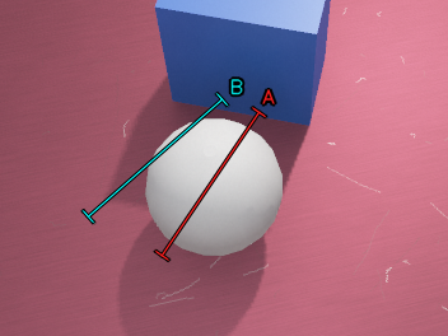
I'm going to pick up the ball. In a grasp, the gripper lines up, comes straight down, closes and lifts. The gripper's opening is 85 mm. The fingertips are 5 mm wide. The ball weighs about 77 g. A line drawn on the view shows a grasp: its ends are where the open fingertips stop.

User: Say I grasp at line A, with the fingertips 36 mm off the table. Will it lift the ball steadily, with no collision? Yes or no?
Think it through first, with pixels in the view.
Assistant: Open fingertips: [162, 255] and [259, 112]
Way in: clear.
The fingers overlap it by 27 mm from their tips.
Width at the pads: 61 mm
Once gripped, the pads press on it about 10° from head-on.
Weight: about 77 g
Center of mass: [214, 186], 1 mm horizontally from the middle of where it's gripped
The pads can hold that.
Answer: Yes
